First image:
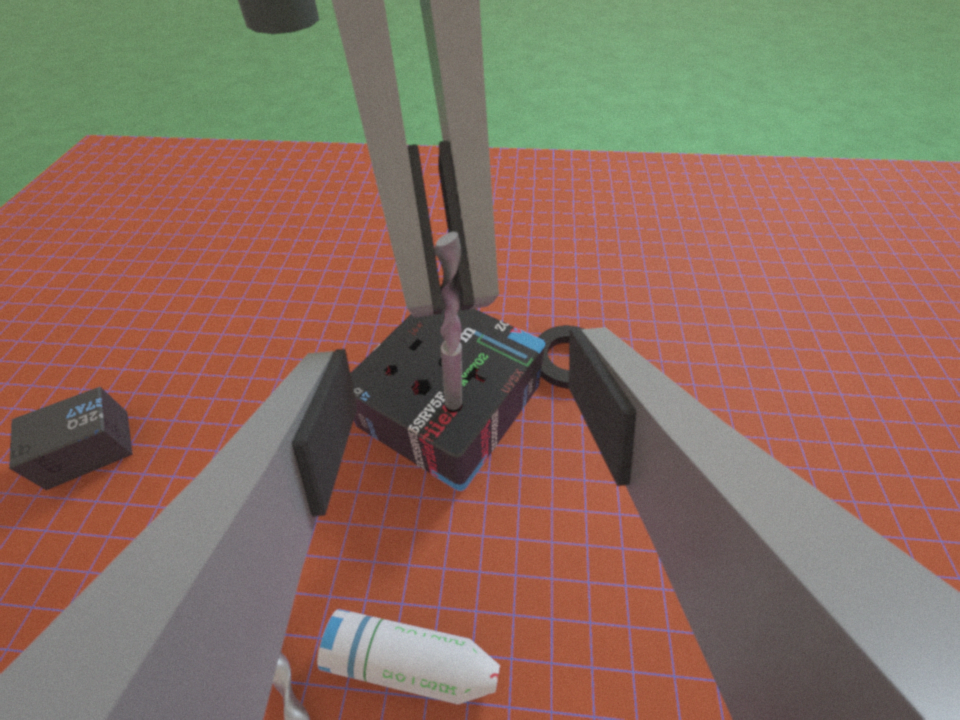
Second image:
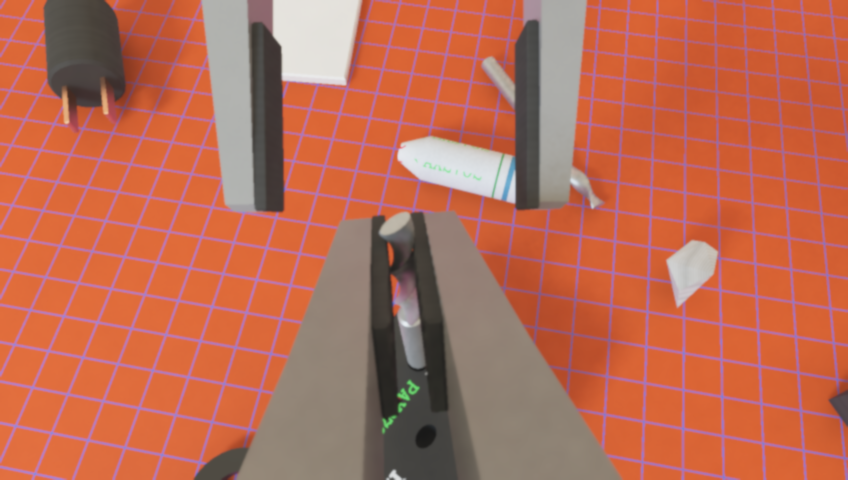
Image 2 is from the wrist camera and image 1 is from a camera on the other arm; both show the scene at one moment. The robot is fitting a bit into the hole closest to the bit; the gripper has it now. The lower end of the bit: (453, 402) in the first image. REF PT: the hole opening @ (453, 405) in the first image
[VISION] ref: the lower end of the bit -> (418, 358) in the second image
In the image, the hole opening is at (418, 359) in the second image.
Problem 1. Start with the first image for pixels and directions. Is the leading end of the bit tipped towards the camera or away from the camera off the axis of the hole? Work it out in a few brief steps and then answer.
Leading end at (453, 402)
50 mm back along its center line: (449, 299)
If it were straight, that would be at (441, 288)
The difference has a component of 11.1 px towards the camera
At about 2.88 px/mm, that's 11.1 / 2.88 = 3.9 mm
Its top leans asin(3.9 / 50) = 4° that way, so its leading end points away from the camera
So: away
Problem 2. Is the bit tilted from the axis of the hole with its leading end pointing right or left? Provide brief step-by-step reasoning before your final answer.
Leading end at (453, 402)
50 mm back along its center line: (449, 299)
If it were straight, that would be at (441, 288)
The difference has a component of 7.0 px right
At about 4.14 px/mm, that's 7.0 / 4.14 = 1.7 mm
Its top leans asin(1.7 / 50) = 2° that way, so its leading end points left
So: left
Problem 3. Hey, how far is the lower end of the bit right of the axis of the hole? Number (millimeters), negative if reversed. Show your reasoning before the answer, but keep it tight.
Leading end at (453, 402), hole at (453, 405)
Gap along the axis ≈ 1.4 mm
Pushed straight in, it lands at (453, 405)
Its miss has a component of 0.2 px right
Scale that way ≈ 3.07 px/mm
Offset = 0.2 / 3.07 = 0.1 mm
So: 0.1
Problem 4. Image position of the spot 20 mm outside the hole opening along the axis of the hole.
(449, 367)
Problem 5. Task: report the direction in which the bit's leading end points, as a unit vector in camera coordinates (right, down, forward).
[-0.02, 0.57, 0.82]
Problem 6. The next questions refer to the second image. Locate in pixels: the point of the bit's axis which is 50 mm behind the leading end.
(404, 275)
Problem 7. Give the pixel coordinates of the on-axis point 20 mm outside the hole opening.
(417, 339)
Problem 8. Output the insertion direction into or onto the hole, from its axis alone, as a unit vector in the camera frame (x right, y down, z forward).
[0.01, 0.41, 0.91]
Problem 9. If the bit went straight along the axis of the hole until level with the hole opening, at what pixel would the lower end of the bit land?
(418, 359)
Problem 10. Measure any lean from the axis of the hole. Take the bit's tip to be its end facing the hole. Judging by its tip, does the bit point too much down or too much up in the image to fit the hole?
down
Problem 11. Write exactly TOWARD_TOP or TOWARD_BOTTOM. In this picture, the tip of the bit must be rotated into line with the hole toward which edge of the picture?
TOWARD_TOP
